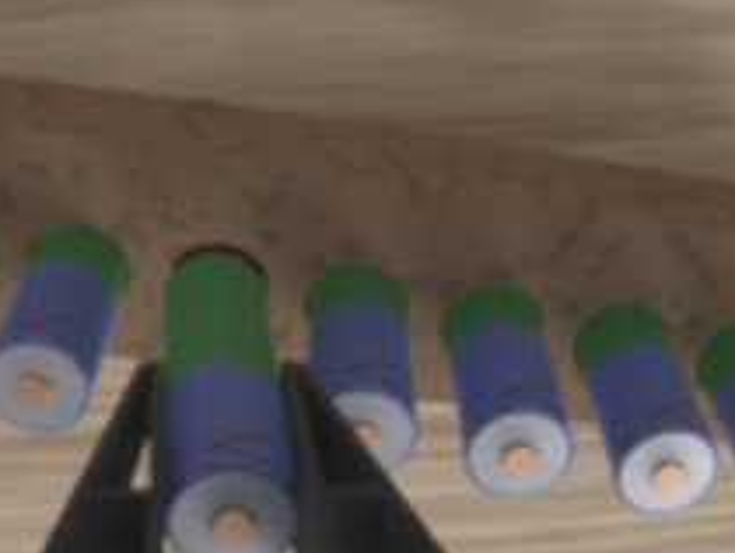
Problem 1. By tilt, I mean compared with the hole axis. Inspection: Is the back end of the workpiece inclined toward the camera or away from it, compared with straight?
The back end is inclined 3° toward the camera.
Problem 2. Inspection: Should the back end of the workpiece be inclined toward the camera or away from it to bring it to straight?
The back end should be inclined 3° away from the camera.
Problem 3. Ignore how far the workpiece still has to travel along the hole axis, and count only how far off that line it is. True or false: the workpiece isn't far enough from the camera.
True
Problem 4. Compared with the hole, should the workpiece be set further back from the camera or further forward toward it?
Further back
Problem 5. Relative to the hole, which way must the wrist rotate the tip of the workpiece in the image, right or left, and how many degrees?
Right, 7 degrees
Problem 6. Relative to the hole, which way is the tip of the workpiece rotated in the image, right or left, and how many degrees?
Left, 7 degrees
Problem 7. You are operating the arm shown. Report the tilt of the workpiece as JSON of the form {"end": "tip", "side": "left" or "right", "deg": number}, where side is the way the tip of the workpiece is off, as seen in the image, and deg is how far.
{"end": "tip", "side": "left", "deg": 7}
